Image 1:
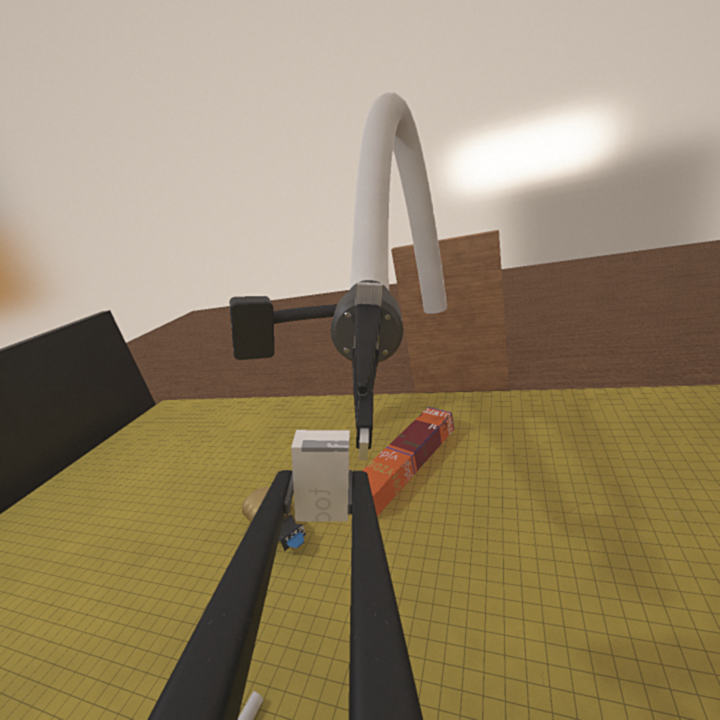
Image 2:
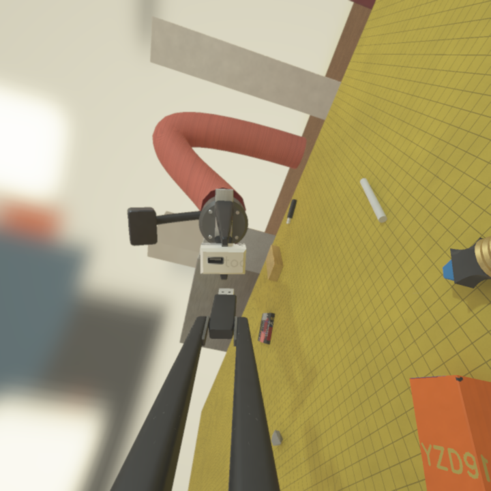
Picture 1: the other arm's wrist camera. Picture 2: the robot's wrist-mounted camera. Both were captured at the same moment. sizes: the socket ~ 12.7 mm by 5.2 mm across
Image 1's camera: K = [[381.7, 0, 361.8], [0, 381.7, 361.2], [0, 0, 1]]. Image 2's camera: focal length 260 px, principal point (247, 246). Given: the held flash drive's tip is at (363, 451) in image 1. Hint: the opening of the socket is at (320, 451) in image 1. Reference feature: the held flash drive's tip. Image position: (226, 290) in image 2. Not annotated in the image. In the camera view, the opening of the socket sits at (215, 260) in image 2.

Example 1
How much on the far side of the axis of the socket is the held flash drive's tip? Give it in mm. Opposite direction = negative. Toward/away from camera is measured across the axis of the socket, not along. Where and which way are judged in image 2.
20.6
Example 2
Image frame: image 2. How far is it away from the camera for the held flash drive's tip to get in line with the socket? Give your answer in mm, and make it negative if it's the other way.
-20.6
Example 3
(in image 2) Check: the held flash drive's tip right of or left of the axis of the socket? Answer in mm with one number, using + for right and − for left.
9.8
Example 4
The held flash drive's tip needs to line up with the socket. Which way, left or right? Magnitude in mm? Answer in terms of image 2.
left, 9.8 mm
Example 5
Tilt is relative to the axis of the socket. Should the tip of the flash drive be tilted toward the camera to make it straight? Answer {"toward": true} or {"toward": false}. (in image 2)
{"toward": false}
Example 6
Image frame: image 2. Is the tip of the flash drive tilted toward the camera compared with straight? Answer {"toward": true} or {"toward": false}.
{"toward": true}
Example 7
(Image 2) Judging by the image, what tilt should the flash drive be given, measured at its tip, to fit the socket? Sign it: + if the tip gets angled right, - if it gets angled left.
-4.9°
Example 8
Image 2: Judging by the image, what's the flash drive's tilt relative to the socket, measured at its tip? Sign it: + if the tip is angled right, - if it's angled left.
4.9°
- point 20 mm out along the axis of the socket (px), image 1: (323, 429)
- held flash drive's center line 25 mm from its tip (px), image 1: (364, 423)
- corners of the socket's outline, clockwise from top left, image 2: (207, 257), (222, 257), (222, 263), (207, 263)
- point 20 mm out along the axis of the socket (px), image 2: (214, 270)
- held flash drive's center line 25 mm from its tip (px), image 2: (224, 308)
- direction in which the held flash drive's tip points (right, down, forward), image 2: [0.00, -0.36, 0.93]
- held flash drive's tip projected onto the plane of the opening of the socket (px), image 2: (226, 282)
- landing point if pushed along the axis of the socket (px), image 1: (364, 469)
